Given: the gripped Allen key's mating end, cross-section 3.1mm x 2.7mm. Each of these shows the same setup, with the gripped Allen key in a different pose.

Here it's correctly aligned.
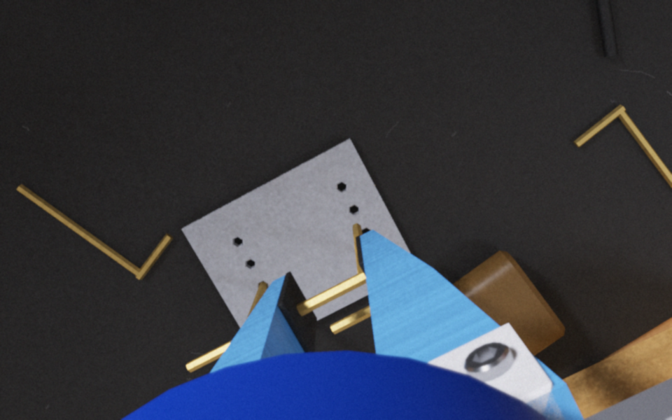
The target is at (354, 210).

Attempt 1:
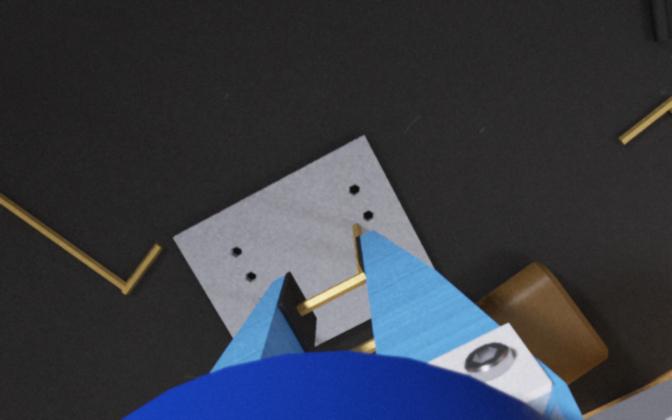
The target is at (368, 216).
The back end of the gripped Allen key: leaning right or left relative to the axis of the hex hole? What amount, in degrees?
0°

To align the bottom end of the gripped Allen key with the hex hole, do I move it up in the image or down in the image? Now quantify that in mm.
up, 3.6 mm

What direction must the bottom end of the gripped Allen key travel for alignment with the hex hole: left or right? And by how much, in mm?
right, 4.1 mm

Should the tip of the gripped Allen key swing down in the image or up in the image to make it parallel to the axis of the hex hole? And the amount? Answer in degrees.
0°

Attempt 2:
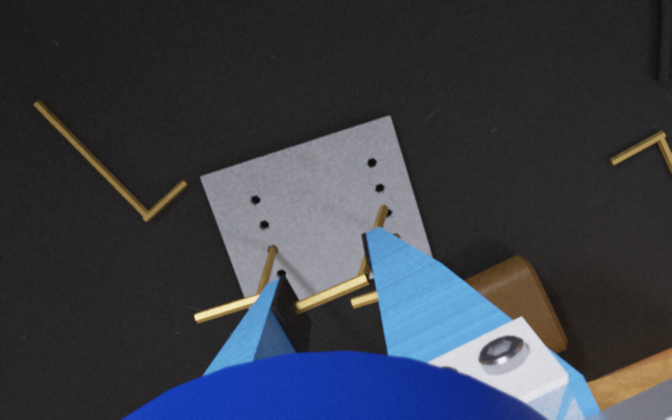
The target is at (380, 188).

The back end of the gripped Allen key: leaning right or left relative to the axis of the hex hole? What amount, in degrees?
left, 11°

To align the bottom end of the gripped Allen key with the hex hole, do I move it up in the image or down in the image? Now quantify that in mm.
up, 1.9 mm

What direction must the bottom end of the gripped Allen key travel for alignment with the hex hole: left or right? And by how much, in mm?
right, 1.1 mm

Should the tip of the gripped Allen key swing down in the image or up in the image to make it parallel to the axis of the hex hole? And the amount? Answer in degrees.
down, 7°

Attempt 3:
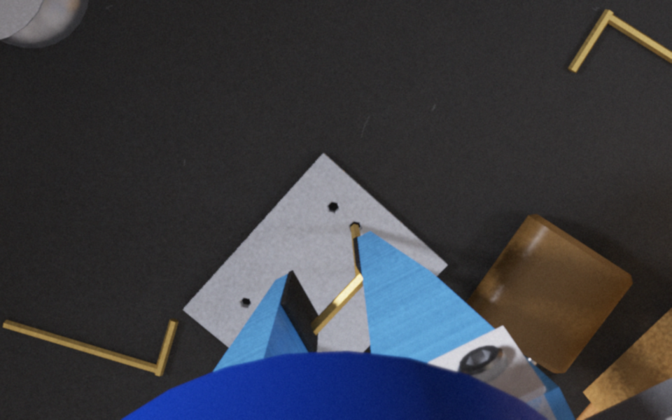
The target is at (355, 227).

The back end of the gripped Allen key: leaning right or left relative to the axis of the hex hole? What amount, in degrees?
0°

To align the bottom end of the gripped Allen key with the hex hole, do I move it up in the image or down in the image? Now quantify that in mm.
0.0 mm

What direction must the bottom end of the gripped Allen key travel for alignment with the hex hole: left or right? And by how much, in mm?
right, 0.2 mm

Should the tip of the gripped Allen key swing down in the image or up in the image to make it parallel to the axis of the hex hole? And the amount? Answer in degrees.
0°

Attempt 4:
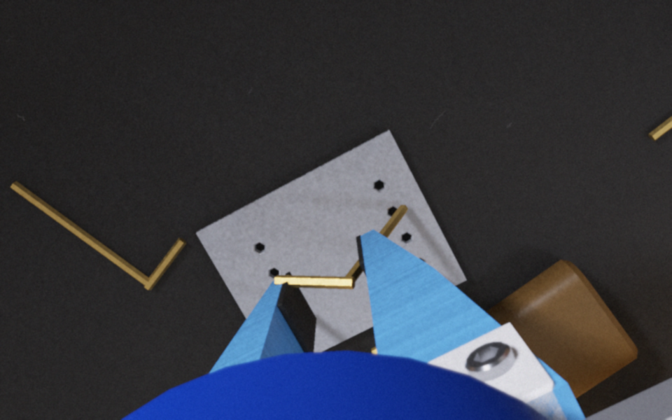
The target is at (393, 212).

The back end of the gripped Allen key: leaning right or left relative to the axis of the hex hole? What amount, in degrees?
left, 19°

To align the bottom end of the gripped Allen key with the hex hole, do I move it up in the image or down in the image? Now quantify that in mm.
down, 1.7 mm

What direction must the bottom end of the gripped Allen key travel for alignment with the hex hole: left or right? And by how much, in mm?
left, 3.3 mm

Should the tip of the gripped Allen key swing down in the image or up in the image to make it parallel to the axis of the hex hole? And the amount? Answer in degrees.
down, 9°

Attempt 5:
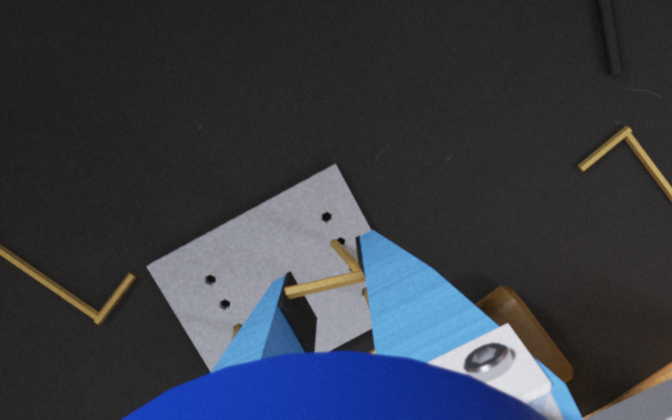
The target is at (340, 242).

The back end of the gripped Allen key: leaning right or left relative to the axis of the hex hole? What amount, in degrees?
right, 5°

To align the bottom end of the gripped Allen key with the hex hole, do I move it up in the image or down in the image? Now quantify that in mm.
down, 0.9 mm

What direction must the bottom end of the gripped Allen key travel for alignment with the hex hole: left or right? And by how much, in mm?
right, 2.6 mm

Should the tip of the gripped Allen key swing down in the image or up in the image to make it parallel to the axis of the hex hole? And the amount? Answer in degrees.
up, 4°

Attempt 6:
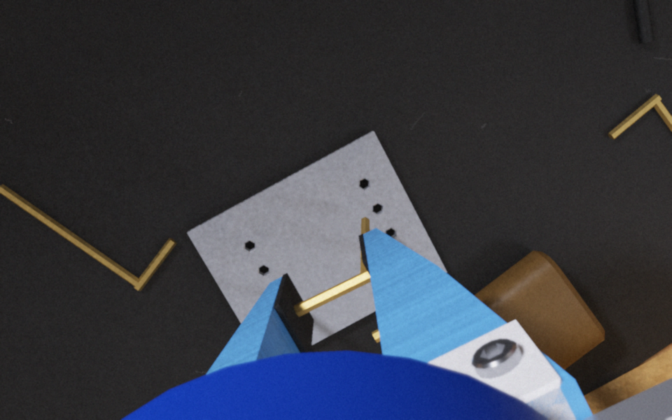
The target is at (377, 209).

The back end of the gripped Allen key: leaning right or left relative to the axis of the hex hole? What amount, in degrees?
left, 6°

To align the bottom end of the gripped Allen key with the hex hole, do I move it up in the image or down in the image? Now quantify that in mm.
up, 2.4 mm

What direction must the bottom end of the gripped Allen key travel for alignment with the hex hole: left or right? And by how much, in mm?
right, 5.6 mm

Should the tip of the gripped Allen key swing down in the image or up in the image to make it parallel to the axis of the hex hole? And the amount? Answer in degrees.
down, 4°

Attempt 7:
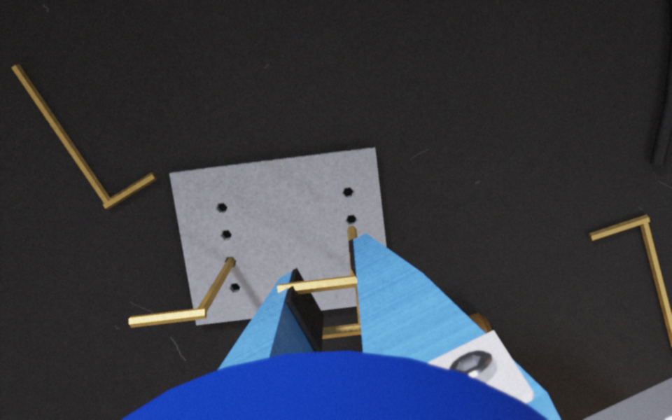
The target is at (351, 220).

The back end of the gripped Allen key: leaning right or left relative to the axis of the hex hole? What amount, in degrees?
0°

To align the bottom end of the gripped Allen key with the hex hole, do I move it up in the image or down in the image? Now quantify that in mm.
up, 0.1 mm

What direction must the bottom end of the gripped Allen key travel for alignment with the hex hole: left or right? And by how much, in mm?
right, 0.3 mm

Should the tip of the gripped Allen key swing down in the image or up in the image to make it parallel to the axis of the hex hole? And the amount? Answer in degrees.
0°
